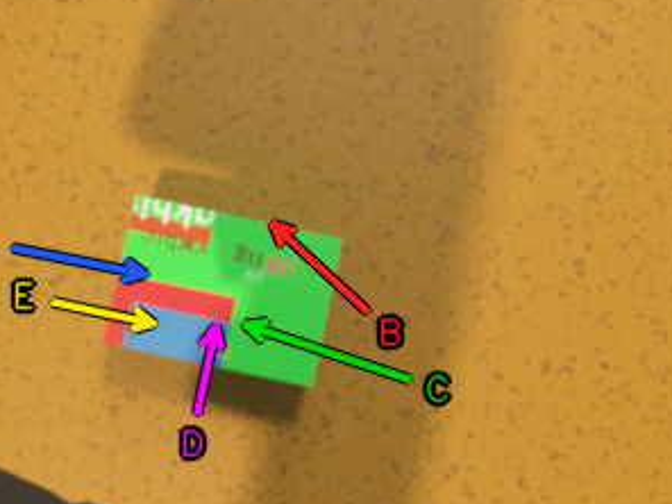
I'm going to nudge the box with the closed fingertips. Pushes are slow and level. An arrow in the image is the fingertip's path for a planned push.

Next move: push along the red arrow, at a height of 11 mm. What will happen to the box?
It slides, and turns counterclockwise by about 30° (seen from above).
